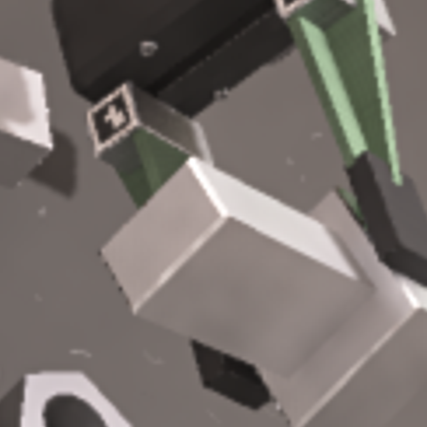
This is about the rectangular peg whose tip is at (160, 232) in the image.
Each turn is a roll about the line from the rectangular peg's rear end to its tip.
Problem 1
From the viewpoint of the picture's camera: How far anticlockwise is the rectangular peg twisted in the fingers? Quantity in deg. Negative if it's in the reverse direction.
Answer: +11.6

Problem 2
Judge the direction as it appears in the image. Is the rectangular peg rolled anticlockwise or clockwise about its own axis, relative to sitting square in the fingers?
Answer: Anticlockwise

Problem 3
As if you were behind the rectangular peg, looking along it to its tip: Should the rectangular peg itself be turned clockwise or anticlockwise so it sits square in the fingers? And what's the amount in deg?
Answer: Anticlockwise, 11.6°
